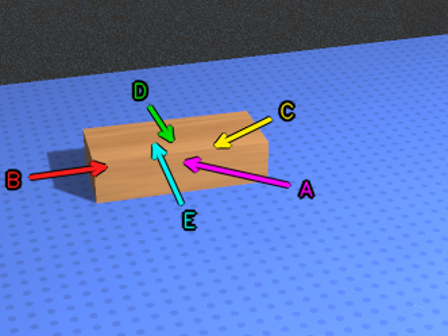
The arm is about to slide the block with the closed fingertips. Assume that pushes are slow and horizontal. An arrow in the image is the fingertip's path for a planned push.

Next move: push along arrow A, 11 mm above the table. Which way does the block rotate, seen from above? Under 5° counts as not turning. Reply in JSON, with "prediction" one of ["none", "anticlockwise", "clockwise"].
{"prediction": "anticlockwise"}
